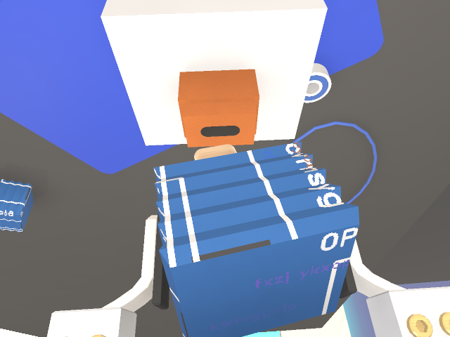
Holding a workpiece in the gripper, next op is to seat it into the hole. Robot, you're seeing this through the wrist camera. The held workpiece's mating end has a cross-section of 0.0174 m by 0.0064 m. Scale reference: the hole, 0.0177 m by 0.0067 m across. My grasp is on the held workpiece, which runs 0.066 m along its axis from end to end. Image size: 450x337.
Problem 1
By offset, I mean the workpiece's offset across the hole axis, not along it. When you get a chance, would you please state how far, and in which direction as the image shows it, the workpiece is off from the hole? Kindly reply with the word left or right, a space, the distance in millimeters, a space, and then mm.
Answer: left 3 mm

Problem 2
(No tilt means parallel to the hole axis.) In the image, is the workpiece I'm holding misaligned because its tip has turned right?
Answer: No

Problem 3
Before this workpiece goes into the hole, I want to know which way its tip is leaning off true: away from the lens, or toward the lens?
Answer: Away from the lens

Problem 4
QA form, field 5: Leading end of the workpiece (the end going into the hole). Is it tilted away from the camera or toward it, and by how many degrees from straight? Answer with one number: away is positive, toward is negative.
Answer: 19°

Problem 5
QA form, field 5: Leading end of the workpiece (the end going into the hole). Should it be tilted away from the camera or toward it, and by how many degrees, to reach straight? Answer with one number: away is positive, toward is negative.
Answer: -19°
